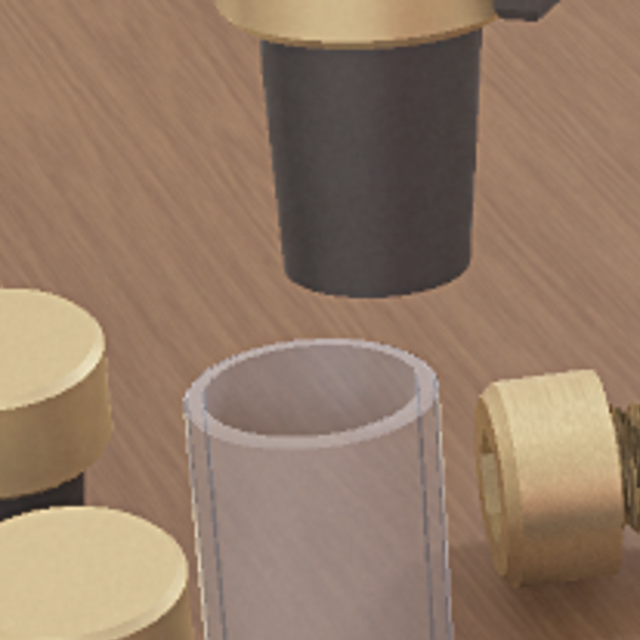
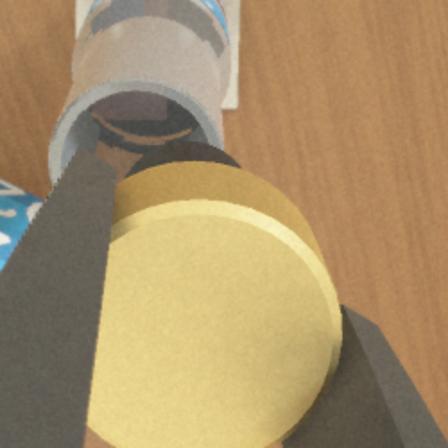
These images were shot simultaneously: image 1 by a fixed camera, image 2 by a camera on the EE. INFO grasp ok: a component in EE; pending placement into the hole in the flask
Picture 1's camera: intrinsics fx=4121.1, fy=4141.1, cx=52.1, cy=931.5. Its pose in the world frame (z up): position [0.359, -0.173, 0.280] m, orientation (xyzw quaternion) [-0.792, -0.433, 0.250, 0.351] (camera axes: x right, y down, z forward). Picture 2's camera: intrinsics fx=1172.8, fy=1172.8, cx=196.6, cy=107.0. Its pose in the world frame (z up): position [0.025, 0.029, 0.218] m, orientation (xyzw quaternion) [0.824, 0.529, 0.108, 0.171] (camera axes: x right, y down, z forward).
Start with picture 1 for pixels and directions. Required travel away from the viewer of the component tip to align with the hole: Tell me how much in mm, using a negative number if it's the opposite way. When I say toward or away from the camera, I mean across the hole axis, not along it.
+0.7
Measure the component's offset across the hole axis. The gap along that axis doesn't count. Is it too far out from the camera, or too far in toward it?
Too far in toward the camera, 0.7 mm.
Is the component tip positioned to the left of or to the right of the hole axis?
right
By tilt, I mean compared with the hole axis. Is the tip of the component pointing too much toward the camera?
Yes
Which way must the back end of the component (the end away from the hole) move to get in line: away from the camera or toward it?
Toward it
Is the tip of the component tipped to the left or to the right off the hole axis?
left
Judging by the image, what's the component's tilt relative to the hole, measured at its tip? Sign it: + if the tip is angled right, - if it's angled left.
-2°
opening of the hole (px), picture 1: (310, 389)
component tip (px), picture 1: (376, 263)
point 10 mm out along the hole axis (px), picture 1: (302, 287)
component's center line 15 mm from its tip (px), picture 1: (372, 100)
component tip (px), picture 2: (186, 206)
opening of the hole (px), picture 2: (136, 163)
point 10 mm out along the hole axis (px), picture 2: (132, 189)
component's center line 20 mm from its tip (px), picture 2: (191, 269)
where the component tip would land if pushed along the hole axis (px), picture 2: (187, 174)
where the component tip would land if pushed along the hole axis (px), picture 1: (384, 387)
